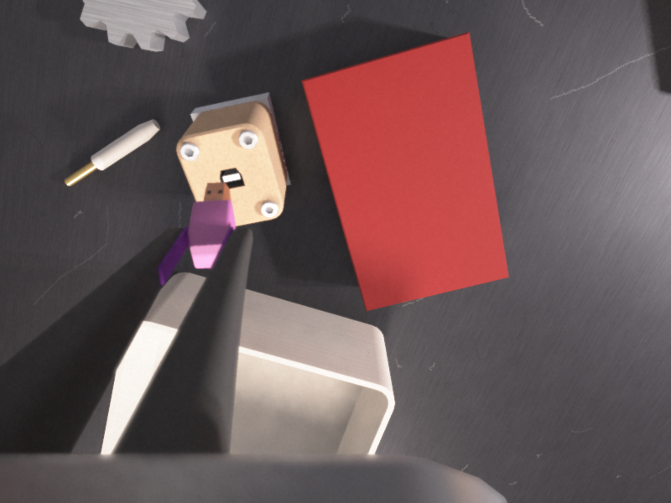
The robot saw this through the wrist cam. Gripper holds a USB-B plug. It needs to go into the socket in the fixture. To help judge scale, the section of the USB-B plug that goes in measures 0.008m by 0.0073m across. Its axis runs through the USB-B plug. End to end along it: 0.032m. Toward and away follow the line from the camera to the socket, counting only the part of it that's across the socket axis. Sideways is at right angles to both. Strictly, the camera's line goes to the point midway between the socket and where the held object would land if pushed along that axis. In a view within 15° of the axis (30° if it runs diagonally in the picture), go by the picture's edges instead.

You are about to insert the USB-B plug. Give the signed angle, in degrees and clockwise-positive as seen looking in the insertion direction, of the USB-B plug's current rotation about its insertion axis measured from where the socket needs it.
+11°
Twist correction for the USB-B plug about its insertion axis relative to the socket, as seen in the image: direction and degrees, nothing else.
counterclockwise 11°
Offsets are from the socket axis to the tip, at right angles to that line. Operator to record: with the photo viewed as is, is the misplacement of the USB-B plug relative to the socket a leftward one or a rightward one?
Leftward
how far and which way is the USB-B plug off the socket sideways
2.7 mm left
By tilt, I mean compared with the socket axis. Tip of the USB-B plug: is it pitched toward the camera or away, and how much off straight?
Toward, 7°
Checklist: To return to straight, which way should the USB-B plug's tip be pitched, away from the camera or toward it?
The tip should be pitched 7° away from the camera.
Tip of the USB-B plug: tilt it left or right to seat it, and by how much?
Right by 9°
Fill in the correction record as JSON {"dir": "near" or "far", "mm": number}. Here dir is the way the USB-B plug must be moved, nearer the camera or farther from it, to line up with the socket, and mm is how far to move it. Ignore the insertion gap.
{"dir": "far", "mm": 5.0}
